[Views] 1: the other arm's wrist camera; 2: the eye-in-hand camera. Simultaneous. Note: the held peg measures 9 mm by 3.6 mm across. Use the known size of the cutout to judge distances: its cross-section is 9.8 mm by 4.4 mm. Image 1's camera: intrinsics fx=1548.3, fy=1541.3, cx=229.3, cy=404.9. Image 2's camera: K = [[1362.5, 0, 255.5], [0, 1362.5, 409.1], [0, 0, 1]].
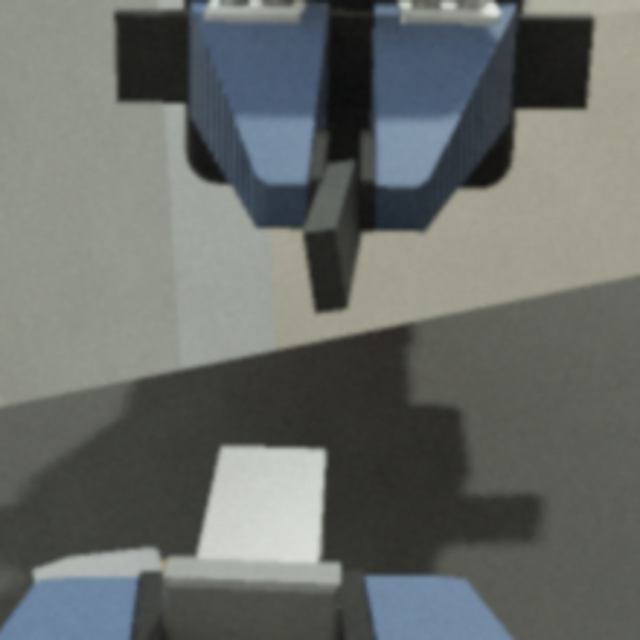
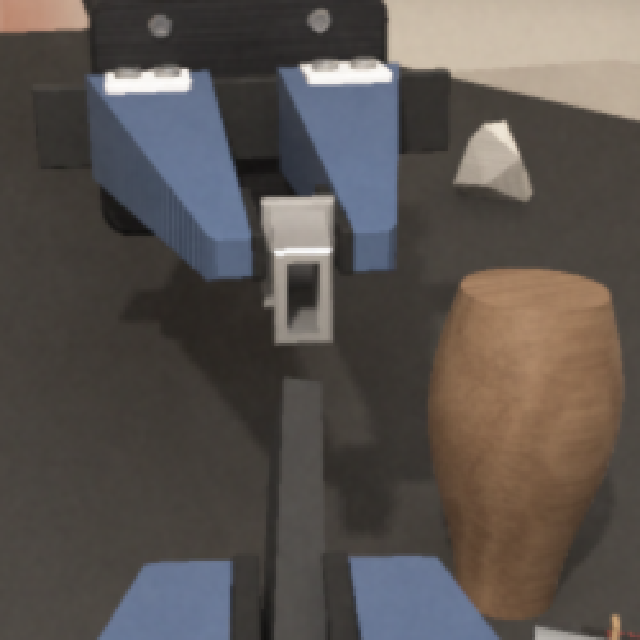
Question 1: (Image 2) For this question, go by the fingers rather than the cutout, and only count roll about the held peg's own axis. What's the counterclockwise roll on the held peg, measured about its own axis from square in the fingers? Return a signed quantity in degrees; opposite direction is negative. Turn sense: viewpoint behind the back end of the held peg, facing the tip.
-10
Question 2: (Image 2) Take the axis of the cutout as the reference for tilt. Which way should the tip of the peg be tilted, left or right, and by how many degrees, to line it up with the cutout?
Left, 2 degrees
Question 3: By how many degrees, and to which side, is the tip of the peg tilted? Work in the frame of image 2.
2° to the right
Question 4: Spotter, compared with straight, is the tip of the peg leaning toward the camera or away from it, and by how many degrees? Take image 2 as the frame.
Toward the camera, 4°
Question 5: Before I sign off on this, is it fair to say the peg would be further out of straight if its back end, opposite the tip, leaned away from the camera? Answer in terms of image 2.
Yes
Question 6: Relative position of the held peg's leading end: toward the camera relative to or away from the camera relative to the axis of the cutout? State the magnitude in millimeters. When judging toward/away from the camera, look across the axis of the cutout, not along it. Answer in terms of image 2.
toward, 4.4 mm
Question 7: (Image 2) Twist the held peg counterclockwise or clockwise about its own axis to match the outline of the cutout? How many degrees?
counterclockwise, 10°
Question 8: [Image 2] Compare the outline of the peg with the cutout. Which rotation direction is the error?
Clockwise
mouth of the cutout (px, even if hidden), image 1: (272, 524)
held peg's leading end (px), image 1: (324, 271)
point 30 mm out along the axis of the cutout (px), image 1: (290, 382)
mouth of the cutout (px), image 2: (303, 298)
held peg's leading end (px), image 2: (294, 421)
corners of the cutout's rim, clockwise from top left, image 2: (286, 263), (319, 262), (320, 332), (287, 333)
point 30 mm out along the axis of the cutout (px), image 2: (312, 379)
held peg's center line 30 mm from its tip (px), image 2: (291, 600)
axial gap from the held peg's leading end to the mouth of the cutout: 51.9 mm
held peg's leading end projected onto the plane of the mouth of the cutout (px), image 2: (283, 268)
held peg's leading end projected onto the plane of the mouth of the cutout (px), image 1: (306, 475)
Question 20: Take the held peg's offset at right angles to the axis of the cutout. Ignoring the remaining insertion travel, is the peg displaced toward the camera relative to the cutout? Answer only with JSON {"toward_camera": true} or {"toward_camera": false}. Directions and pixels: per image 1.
{"toward_camera": true}
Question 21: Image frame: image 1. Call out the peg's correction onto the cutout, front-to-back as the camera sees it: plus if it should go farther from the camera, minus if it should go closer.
+4.4 mm
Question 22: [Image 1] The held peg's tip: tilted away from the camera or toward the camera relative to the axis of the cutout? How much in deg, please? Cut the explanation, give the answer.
toward, 4°
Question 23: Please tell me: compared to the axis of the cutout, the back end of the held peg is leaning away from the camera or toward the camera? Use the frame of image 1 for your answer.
away
